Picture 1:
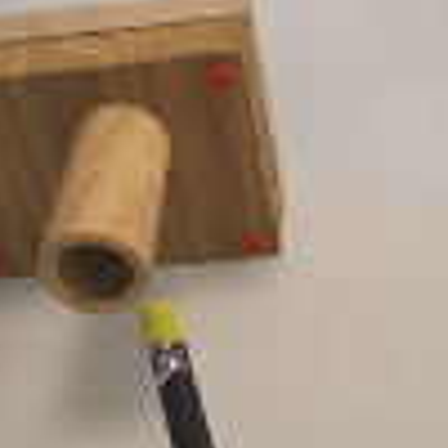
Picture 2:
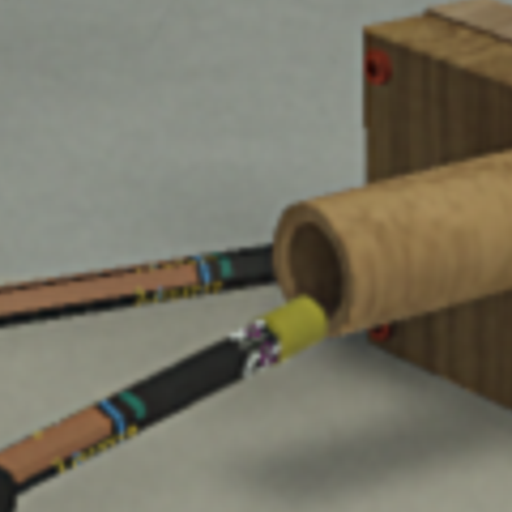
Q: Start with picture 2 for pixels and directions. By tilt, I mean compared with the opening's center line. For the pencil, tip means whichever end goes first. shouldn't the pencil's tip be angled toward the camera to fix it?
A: yes

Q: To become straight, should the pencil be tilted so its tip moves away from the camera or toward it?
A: It should be tilted so its tip moves toward the camera.

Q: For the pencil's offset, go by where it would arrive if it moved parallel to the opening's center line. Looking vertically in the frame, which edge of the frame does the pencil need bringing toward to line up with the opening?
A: The top edge

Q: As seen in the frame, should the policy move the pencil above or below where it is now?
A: Above

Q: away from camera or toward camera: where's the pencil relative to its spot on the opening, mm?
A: toward camera, 11 mm

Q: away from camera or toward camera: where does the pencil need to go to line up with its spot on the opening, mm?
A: away from camera, 11 mm

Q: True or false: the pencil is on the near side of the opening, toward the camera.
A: True

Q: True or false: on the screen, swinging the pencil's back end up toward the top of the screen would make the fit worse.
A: False
